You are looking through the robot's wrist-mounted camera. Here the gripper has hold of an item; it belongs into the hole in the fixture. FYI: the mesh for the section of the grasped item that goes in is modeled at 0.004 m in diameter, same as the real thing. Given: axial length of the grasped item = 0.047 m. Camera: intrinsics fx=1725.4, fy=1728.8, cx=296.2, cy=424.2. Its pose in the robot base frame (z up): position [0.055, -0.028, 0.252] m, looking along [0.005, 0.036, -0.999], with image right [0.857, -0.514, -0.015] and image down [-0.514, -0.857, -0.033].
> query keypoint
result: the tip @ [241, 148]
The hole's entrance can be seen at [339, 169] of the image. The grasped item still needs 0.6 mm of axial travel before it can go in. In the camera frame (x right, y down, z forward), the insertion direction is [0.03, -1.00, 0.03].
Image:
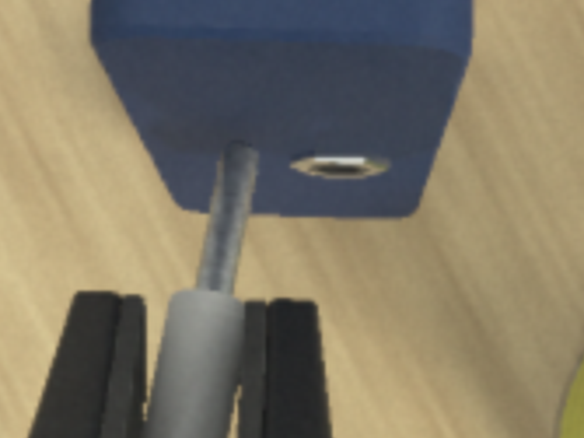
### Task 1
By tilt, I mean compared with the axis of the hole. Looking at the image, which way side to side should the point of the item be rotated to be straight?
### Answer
Left
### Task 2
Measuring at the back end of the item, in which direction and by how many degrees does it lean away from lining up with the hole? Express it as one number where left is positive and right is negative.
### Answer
+8°
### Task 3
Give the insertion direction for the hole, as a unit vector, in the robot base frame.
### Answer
[0.54, 0.84, 0.00]
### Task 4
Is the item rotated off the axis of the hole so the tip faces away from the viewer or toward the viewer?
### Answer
Away
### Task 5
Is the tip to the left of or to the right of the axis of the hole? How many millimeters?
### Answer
10.6 mm left
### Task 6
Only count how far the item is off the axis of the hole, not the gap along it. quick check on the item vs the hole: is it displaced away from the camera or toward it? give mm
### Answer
toward the camera, 13.3 mm
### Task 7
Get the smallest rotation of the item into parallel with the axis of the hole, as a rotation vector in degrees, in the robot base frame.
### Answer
[15, -9, 7]
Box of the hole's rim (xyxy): [318, 165, 360, 173]
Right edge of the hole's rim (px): [360, 170]
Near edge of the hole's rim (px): [340, 165]
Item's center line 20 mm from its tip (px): [207, 325]
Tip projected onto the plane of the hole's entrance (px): [241, 142]
